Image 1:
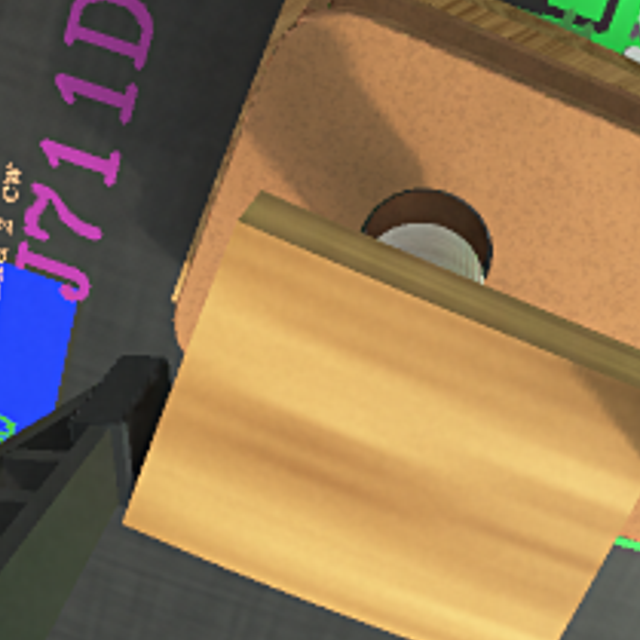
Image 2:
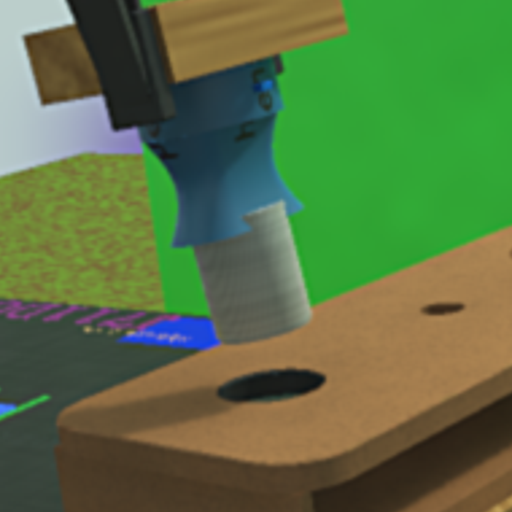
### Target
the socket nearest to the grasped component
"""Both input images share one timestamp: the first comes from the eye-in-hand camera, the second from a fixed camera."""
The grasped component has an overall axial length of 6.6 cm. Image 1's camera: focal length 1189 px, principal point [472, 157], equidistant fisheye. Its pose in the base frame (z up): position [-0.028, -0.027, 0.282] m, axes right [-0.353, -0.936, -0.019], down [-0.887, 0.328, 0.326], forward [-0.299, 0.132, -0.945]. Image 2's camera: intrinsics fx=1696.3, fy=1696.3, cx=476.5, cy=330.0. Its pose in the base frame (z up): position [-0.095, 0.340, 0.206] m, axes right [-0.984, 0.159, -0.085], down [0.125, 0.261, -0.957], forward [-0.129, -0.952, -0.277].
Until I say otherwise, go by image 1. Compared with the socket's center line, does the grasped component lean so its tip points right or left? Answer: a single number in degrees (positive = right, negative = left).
0
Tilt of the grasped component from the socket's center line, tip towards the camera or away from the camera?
away
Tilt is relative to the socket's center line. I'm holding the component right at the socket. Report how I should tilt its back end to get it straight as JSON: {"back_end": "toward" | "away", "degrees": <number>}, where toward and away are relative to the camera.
{"back_end": "away", "degrees": 8}
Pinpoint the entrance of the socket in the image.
[425, 251]
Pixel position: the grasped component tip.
[420, 282]
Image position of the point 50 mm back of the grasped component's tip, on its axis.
[403, 410]
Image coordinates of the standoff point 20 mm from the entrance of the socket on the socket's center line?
[417, 305]
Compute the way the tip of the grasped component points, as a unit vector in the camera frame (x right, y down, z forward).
[0.00, -0.19, 0.98]
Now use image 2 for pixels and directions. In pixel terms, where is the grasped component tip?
[265, 330]
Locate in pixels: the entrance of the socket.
[271, 385]
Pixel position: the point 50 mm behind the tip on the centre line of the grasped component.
[202, 84]
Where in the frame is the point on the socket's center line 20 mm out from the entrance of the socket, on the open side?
[259, 289]
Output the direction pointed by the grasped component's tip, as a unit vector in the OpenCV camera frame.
[0.21, 0.95, 0.23]
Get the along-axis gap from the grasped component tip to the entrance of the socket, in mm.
11.6 mm
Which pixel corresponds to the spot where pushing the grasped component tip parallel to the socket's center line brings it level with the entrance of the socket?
[272, 385]
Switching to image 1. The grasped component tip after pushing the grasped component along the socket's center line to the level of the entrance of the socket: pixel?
[425, 252]
